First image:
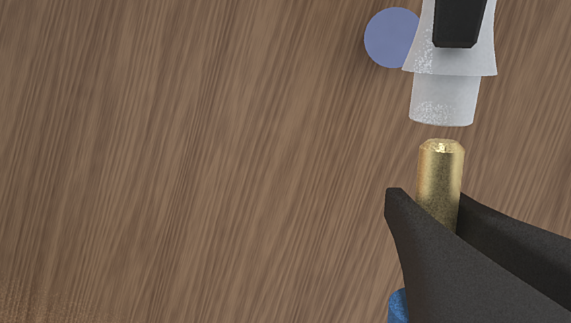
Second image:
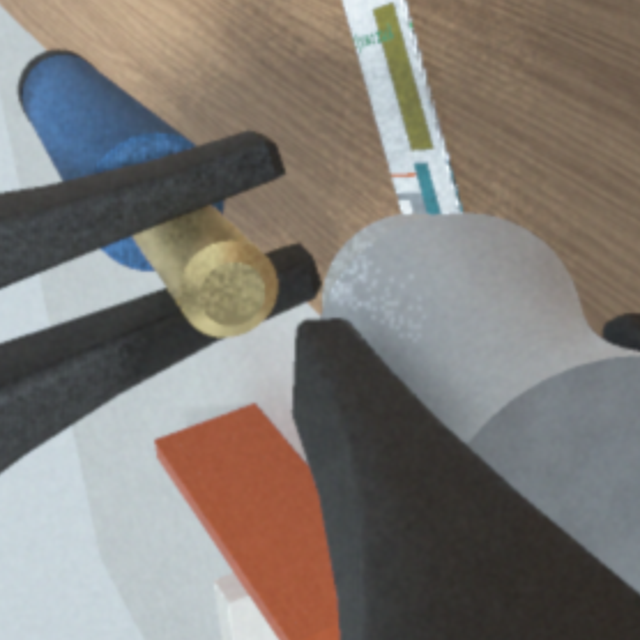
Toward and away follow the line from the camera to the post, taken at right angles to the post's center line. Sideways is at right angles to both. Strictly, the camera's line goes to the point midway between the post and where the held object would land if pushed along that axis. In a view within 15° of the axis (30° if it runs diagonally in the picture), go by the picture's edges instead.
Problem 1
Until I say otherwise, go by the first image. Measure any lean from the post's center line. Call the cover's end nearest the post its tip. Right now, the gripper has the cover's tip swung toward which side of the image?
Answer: Left
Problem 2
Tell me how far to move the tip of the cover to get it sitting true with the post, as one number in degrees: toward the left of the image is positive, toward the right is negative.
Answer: -3°
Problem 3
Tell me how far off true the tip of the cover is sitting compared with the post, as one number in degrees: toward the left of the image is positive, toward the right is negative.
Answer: 3°
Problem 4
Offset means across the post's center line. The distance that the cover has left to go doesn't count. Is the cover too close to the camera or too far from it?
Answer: Too far
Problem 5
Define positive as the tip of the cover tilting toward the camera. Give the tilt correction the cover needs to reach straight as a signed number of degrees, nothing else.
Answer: 4
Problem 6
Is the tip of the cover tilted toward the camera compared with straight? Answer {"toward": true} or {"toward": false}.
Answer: {"toward": false}
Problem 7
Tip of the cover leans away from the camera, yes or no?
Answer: Yes
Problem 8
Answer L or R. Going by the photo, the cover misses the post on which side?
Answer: L
